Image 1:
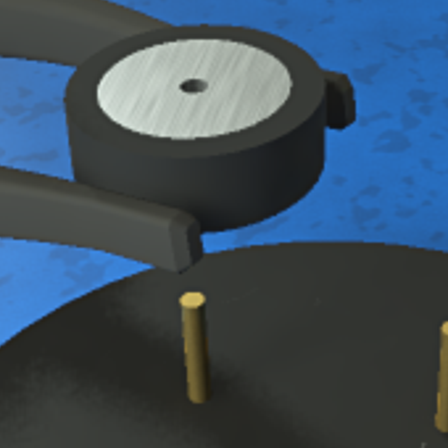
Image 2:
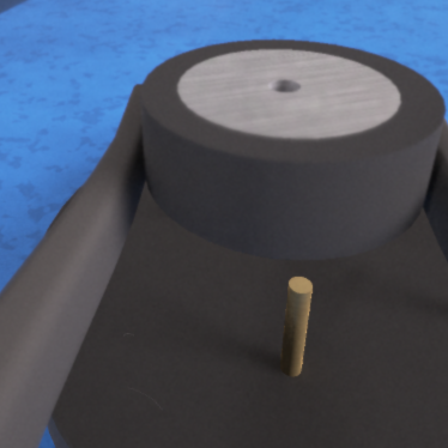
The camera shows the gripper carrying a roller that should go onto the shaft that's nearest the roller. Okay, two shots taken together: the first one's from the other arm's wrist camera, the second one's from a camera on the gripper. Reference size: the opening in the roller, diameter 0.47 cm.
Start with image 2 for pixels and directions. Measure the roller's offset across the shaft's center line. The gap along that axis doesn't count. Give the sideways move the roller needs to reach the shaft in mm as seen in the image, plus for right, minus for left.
+5.7 mm
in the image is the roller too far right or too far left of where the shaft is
too far left
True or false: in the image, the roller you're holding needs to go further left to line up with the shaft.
False
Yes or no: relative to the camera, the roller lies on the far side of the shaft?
No
